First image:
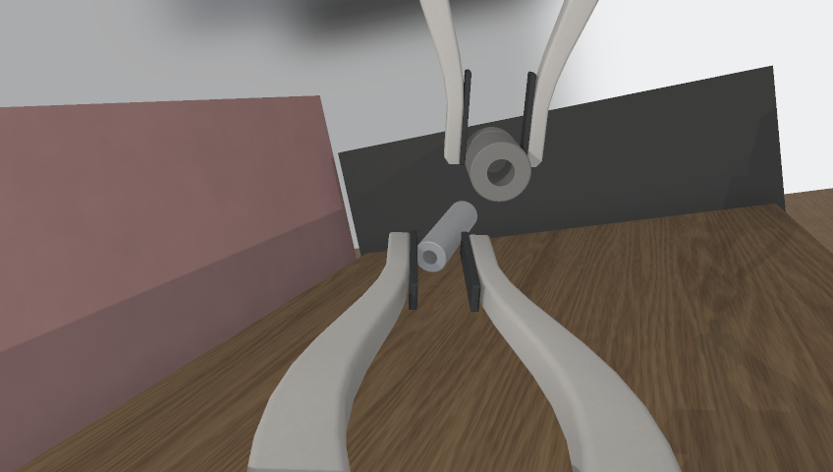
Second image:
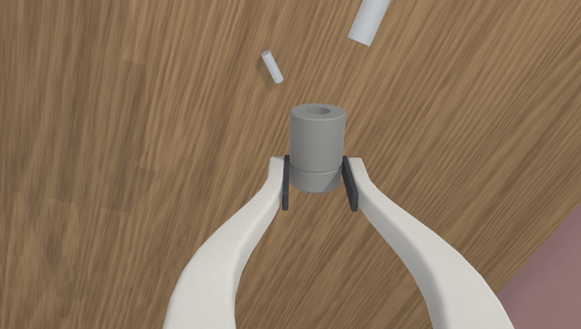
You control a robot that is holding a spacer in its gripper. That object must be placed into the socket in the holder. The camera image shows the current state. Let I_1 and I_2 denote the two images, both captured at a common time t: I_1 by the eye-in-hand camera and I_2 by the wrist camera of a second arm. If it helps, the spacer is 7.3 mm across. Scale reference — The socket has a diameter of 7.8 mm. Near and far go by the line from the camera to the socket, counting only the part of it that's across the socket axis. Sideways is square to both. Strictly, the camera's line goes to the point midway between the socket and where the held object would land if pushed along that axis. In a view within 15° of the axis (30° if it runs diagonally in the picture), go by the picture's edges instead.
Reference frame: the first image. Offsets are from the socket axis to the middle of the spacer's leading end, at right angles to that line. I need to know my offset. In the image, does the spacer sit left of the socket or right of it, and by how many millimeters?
Left of it, 13 mm
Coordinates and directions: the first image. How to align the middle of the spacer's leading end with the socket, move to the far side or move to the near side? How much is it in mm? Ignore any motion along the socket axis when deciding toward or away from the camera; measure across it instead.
0 mm
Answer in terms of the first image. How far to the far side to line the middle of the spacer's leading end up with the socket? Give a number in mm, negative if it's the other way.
0
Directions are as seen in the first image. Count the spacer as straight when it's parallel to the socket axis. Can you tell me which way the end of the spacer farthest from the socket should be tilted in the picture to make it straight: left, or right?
Right
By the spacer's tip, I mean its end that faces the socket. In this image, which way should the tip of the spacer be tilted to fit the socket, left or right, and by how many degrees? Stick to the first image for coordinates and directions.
Left, 21 degrees
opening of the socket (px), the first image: (500, 172)
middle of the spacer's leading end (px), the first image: (463, 214)
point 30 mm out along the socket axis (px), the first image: (519, 204)
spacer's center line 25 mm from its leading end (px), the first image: (430, 256)
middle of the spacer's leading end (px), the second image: (358, 41)
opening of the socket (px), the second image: (317, 110)
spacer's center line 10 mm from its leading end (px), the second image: (372, 8)
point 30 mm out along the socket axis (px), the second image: (322, 6)
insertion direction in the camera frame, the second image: [-0.01, 0.91, 0.42]
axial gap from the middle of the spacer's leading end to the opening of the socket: 20 mm
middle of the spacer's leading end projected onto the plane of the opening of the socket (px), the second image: (353, 105)
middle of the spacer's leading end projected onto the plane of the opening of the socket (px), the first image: (457, 192)
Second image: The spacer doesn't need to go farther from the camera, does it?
No, it doesn't.
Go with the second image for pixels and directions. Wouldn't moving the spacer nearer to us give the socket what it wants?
Yes
